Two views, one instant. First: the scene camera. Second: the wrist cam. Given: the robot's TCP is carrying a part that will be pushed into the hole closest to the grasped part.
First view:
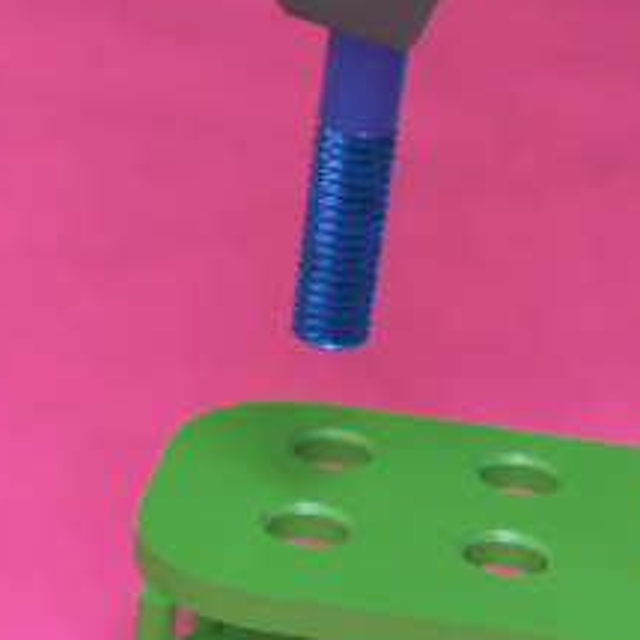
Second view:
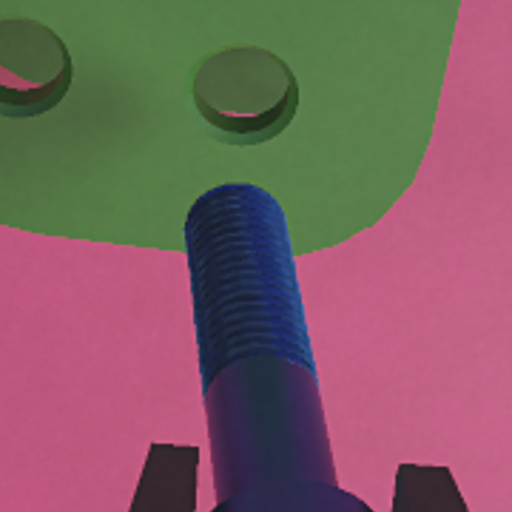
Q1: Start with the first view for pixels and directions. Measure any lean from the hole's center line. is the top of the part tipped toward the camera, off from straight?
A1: yes

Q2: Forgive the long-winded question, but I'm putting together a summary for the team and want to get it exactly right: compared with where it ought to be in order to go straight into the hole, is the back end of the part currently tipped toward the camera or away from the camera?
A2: Toward
